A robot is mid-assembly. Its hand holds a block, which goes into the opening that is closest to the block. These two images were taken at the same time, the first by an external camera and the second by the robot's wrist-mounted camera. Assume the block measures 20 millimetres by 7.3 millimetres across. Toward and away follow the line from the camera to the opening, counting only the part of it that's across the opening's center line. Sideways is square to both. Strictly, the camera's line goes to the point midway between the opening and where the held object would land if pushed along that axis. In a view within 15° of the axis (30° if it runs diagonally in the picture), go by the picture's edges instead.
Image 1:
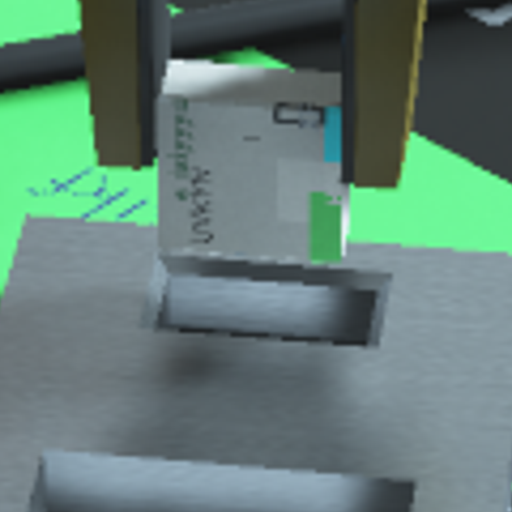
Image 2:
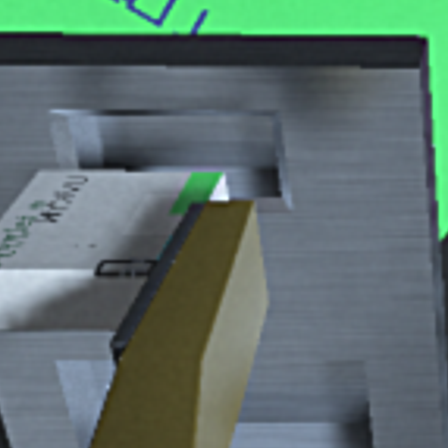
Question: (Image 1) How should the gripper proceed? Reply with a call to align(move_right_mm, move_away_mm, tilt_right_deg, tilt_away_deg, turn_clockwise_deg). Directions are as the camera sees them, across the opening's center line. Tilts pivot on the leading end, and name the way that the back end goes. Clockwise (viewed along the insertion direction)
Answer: align(1.3, -0.2, 0, 0, 0)
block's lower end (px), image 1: (254, 239)
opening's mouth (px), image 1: (266, 300)
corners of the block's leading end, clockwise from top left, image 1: (172, 215), (344, 229), (336, 263), (163, 249)
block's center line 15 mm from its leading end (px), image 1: (254, 124)
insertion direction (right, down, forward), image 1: [0.00, 0.70, 0.71]
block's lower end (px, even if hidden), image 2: (139, 197)
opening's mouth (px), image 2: (172, 163)
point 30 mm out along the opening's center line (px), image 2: (80, 315)
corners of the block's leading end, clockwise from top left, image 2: (46, 172), (221, 173), (229, 222), (58, 221)
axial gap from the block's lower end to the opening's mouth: 8.1 mm
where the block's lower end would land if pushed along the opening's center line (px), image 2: (161, 162)
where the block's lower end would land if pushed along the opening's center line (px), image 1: (254, 299)
